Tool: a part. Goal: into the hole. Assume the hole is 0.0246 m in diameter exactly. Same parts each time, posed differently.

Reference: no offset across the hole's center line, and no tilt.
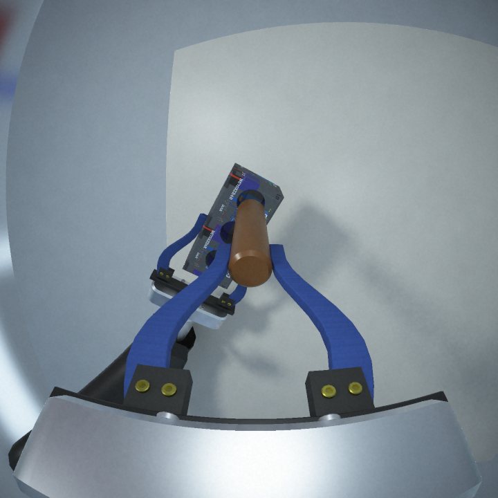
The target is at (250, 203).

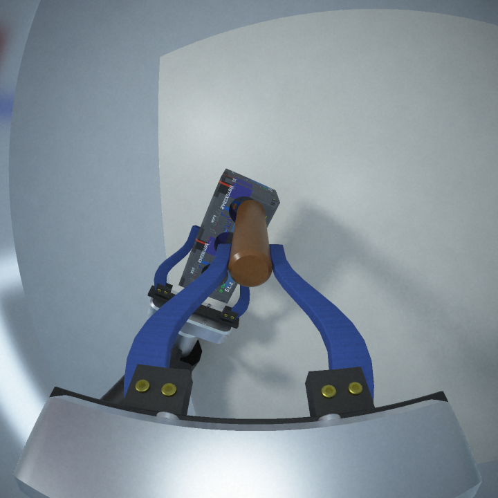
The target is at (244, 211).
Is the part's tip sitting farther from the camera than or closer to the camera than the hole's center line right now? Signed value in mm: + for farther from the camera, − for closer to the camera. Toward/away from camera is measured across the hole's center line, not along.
-0.4

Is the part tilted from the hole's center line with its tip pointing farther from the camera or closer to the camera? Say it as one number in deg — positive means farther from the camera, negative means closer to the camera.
0

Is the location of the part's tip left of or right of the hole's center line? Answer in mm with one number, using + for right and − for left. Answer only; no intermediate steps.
5.2

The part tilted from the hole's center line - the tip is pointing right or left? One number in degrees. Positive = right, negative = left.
0

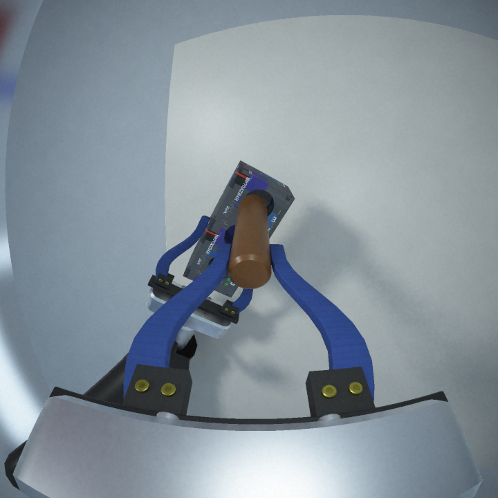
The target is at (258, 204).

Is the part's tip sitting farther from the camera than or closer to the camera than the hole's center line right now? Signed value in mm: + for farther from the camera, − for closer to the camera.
0.8

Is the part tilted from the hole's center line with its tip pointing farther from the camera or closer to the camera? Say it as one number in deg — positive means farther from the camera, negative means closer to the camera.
-4

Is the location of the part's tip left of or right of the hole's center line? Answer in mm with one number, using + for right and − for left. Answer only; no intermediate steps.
-4.6

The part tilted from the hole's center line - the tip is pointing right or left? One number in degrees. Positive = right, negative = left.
1

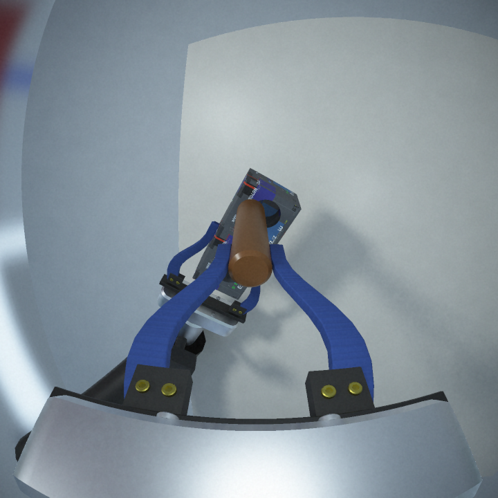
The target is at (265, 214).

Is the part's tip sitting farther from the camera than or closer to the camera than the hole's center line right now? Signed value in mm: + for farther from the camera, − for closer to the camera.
-2.7

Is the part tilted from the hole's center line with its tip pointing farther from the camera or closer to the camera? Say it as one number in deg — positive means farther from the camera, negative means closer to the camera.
2

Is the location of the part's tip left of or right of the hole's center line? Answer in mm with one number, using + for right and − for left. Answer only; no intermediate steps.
-11.9

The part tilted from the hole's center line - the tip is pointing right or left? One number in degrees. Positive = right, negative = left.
-4

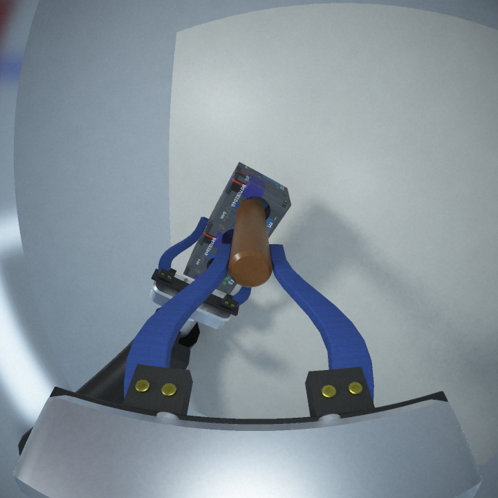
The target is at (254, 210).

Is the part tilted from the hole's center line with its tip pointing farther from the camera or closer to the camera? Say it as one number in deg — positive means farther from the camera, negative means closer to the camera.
6

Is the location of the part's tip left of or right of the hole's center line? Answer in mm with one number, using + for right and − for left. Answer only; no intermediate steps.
-3.0

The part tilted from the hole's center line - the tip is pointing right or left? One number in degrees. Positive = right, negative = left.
-2
